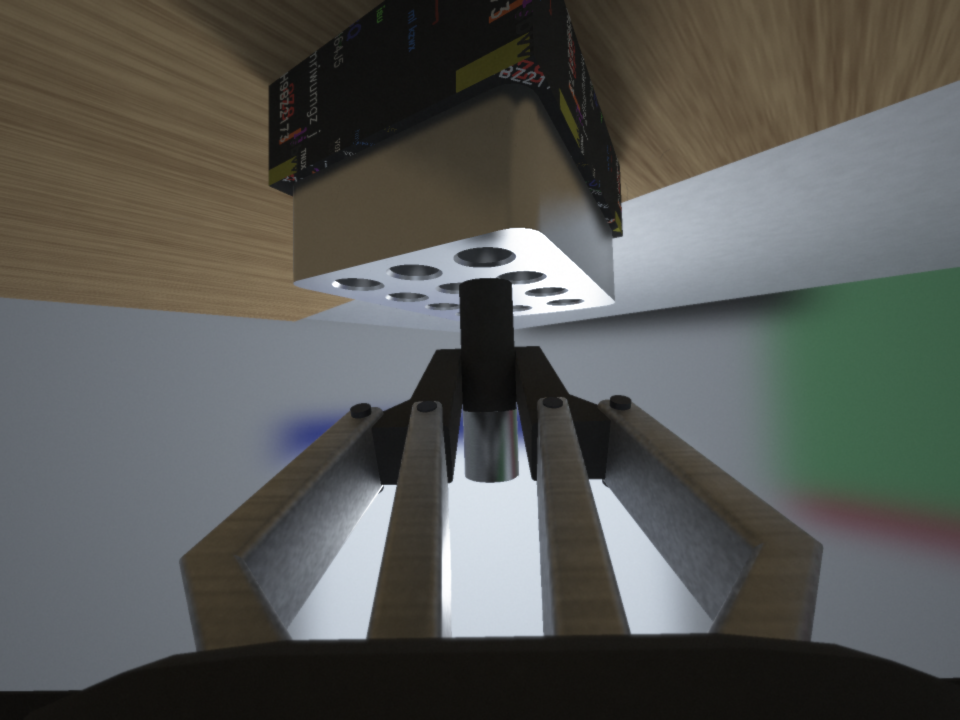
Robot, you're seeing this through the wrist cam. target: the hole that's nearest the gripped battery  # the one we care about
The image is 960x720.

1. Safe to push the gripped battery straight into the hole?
Yes. It's lined up and straight, so slide it straight in.
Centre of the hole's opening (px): (484, 258)
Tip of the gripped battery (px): (485, 284)
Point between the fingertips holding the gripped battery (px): (488, 367)
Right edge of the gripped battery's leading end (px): (512, 283)
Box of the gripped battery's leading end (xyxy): [458, 276, 512, 290]
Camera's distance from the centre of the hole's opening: 12.9 cm
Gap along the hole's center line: 9.0 mm
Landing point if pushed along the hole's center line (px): (484, 258)
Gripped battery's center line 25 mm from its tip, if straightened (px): (487, 356)
